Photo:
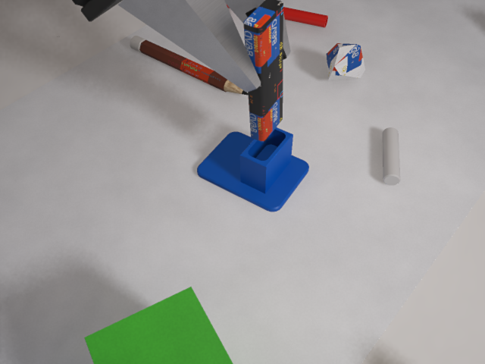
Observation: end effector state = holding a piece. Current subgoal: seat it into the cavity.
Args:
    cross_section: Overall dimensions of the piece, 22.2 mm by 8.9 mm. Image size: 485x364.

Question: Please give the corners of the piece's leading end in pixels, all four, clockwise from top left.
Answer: (270, 113), (282, 118), (263, 142), (250, 137)
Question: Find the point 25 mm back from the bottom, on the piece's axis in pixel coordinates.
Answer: (266, 93)
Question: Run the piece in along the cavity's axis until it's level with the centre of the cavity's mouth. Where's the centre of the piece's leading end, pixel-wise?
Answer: (266, 142)
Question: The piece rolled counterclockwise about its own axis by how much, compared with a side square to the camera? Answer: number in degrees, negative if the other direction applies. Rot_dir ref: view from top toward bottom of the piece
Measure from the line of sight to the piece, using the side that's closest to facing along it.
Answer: -32
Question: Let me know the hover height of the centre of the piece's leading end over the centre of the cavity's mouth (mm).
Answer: 11
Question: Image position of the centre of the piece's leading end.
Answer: (267, 127)
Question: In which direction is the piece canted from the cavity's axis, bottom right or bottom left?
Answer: right
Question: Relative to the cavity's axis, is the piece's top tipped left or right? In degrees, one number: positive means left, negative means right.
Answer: 3
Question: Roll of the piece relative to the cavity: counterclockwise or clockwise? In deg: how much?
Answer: 0°
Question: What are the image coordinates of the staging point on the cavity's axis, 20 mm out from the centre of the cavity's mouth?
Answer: (268, 117)
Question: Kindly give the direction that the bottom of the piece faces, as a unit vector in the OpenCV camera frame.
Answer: [0.06, 0.62, 0.78]
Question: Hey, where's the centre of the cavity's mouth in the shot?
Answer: (267, 144)
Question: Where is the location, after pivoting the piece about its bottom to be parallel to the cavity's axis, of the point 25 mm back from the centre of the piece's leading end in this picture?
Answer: (268, 92)
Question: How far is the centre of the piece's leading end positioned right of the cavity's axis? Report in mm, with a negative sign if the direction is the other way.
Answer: 0
